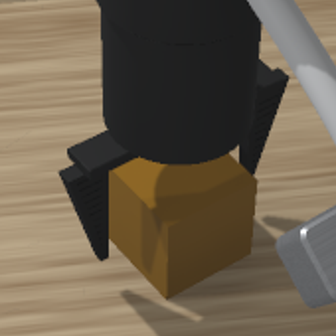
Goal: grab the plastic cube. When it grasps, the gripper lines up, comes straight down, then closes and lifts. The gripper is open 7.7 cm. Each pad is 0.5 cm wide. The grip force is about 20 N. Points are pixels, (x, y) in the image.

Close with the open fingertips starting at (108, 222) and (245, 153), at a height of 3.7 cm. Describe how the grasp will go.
It's held firmly, and lifts cleanly.
